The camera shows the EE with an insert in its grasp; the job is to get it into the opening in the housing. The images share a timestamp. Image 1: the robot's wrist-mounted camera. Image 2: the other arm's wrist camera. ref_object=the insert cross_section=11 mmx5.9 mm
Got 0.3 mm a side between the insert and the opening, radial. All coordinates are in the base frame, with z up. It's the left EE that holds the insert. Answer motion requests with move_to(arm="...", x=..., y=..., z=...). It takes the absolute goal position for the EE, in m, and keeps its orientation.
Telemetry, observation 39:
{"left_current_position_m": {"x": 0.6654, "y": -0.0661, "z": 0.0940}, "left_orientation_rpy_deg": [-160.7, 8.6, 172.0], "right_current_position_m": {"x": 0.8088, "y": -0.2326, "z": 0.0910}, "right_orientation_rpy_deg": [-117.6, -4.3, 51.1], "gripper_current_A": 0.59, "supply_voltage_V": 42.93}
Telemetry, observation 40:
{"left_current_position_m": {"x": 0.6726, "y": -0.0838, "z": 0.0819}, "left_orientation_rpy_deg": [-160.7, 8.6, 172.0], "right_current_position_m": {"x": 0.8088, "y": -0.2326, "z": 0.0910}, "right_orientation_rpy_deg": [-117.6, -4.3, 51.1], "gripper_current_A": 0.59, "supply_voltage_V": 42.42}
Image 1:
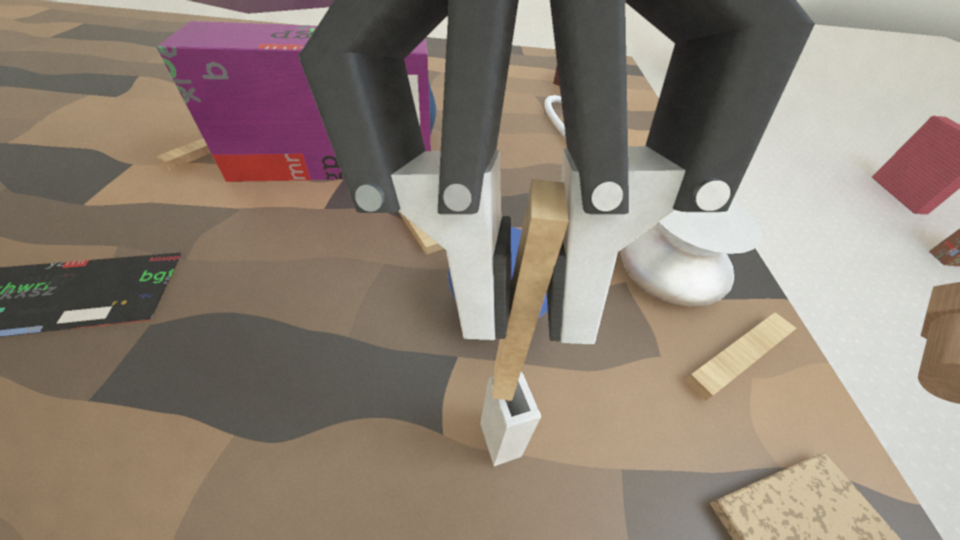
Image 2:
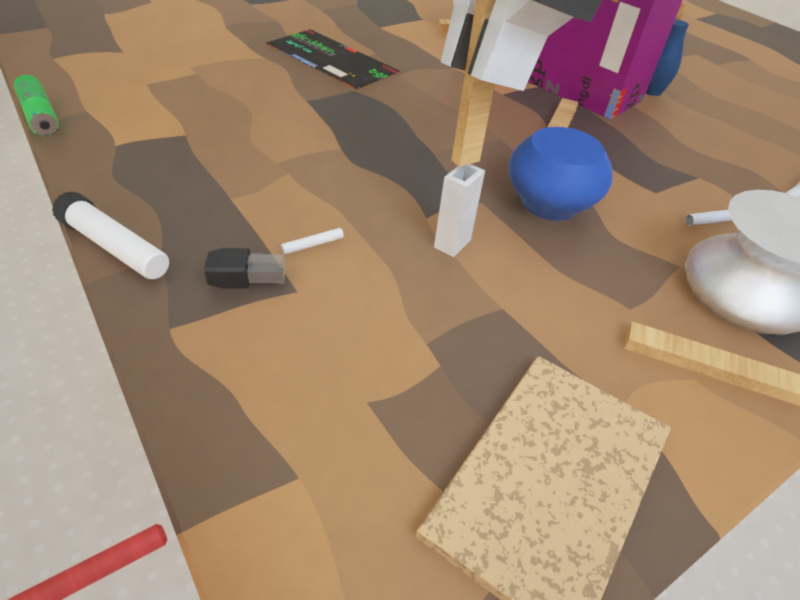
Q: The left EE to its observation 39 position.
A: move_to(arm="left", x=0.6654, y=-0.0661, z=0.0940)

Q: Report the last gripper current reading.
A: 0.59 A

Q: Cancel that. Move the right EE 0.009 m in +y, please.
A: move_to(arm="right", x=0.8088, y=-0.2236, z=0.0910)
